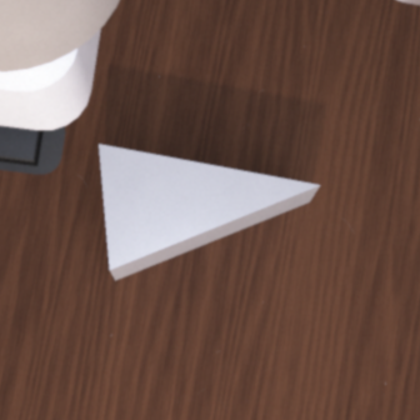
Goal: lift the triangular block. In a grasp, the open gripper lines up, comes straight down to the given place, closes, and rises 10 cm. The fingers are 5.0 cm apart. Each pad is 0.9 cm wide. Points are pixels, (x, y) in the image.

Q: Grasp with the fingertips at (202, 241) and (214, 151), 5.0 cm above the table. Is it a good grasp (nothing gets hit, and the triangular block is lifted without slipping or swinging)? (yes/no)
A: no
